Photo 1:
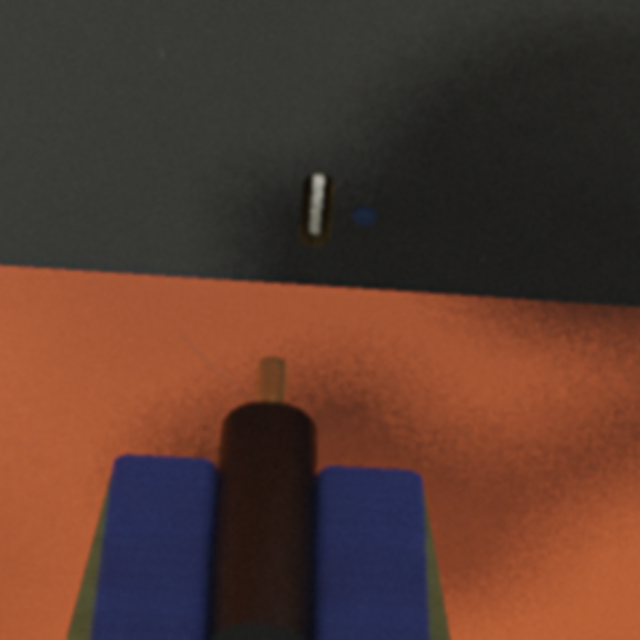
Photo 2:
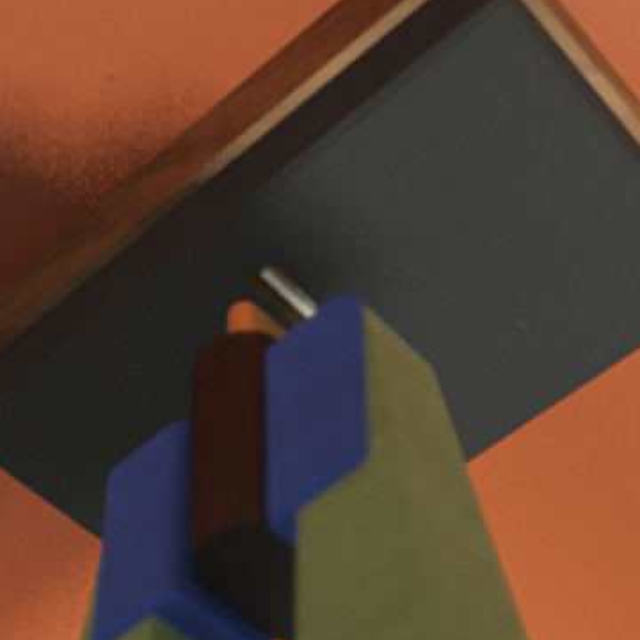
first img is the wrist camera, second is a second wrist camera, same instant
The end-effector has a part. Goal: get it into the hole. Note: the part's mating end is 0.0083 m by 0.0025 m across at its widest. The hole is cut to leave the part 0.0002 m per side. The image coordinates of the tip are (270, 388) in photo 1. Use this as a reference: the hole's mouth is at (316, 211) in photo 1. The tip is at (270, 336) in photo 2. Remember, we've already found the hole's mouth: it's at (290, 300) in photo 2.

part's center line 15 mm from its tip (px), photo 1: (264, 534)
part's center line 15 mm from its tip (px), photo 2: (275, 461)
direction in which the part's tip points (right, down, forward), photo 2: [-0.07, -0.64, 0.77]
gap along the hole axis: 1.53 cm
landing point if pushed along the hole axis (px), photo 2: (266, 233)
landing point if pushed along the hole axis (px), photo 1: (276, 263)
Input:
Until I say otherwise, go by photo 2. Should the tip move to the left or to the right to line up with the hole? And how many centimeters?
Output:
right, 0.17 cm
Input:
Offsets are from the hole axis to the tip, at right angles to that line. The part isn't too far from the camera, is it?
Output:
No, it isn't.
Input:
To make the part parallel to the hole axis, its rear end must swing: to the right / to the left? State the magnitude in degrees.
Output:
0°
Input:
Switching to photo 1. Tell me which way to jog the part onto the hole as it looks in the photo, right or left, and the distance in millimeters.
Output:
Right, 3.4 millimeters
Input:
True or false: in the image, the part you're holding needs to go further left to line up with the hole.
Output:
False
